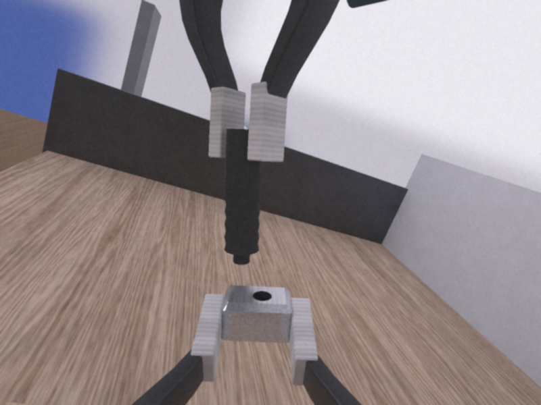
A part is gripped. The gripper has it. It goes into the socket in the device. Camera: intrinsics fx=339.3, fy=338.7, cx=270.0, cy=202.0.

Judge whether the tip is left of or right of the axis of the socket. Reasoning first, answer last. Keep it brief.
Tip at [241, 261], socket at [262, 295]
Gap along the axis ≈ 6.0 mm
Pushed straight in, it lands at [241, 273]
Its miss has a component of 22.2 px left
Scale that way ≈ 2.26 px/mm
Offset = 22.2 / 2.26 = 9.8 mm
So: Left

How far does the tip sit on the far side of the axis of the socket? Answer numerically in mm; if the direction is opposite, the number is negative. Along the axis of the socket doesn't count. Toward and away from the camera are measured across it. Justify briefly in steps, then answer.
Tip at [241, 261], socket at [262, 295]
Gap along the axis ≈ 6.0 mm
Pushed straight in, it lands at [241, 273]
Its miss has a component of 21.4 px farther from the camera
Scale that way ≈ 1.1 px/mm
Offset = 21.4 / 1.1 = 19.5 mm
So: 19.5

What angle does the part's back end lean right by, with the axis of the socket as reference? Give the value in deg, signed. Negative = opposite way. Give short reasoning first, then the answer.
Tip at [241, 261]
50 mm back along its center line: [243, 153]
If it were straight, that would be at [245, 154]
The difference has a component of 2.3 px left
At about 2.33 px/mm, that's 2.3 / 2.33 = 1.0 mm
Its back end leans asin(1.0 / 50) = 1° that way, so its tip points right
So: -1

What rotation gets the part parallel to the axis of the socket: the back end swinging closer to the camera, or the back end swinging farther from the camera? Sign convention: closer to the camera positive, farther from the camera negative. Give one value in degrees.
3
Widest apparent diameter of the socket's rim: 19 px
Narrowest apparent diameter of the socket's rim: 10 px
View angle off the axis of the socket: 60°
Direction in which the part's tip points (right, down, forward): [-0.03, 0.98, 0.21]
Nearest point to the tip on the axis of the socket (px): [263, 282]
